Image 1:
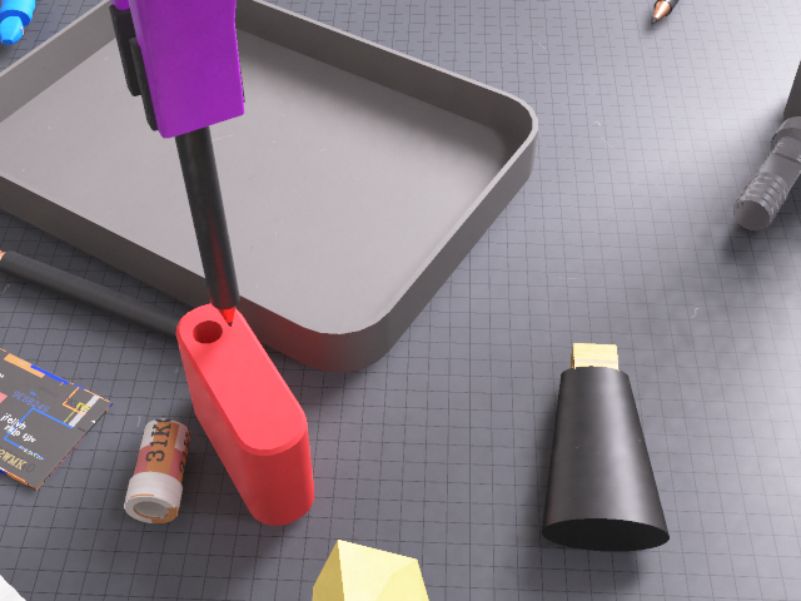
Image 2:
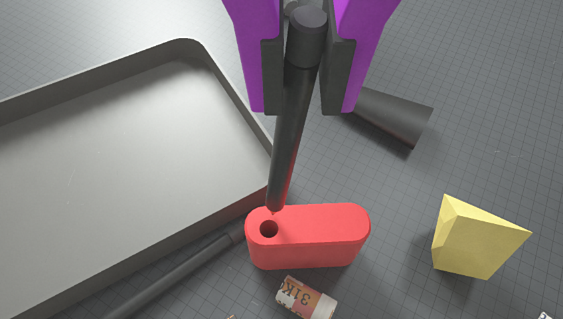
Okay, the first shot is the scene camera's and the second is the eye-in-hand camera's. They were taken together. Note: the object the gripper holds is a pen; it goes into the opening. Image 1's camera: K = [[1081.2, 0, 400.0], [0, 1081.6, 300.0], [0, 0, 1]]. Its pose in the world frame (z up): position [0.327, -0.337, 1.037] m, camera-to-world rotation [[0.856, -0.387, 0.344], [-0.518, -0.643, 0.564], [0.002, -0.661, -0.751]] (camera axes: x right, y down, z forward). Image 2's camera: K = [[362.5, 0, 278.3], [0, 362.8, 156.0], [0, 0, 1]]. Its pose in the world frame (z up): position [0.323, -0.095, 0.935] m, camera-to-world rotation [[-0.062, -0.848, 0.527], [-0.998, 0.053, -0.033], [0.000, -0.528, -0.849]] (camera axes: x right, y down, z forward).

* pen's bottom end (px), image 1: [230, 325]
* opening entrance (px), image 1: [207, 332]
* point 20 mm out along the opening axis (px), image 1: [199, 294]
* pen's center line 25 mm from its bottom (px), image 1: [221, 282]
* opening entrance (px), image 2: [268, 228]
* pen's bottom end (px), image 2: [272, 214]
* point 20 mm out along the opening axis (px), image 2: [268, 214]
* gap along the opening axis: 1 mm
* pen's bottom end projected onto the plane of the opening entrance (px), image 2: [272, 215]
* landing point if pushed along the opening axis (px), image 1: [230, 328]
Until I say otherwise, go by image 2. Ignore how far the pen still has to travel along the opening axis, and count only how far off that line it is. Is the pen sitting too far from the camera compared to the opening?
Yes
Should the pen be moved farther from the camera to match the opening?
No
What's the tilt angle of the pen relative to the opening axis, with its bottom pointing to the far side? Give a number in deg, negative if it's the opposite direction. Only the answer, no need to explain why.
2
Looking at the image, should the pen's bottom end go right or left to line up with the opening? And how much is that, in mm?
left, 3 mm
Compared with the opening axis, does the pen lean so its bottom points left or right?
left
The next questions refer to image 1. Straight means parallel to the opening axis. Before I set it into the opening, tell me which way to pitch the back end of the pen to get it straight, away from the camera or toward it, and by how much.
Away from the camera by 5°
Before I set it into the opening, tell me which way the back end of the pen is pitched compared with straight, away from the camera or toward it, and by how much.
Toward the camera by 5°
